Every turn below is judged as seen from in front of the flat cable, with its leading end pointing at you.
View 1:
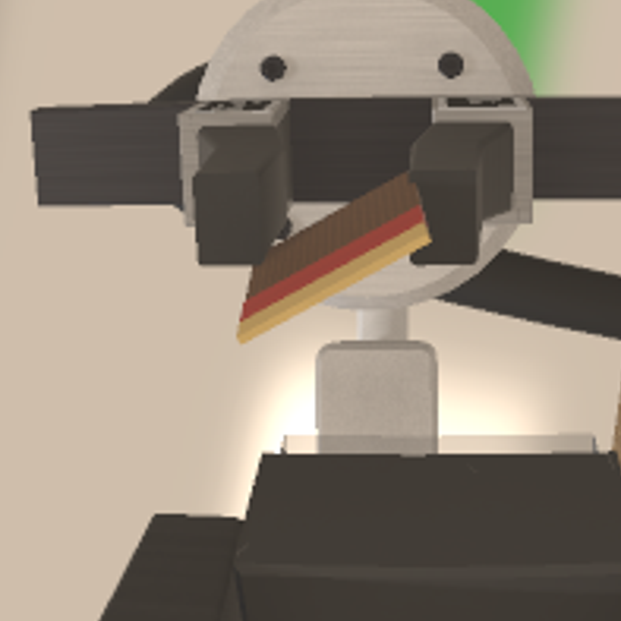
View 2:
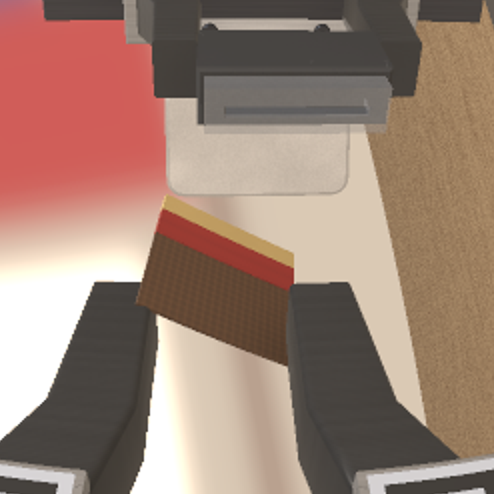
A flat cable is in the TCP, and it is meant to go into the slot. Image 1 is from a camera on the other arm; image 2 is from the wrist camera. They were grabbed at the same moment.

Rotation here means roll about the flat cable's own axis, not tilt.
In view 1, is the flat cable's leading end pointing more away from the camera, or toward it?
Toward

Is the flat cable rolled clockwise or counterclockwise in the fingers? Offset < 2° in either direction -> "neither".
Counterclockwise
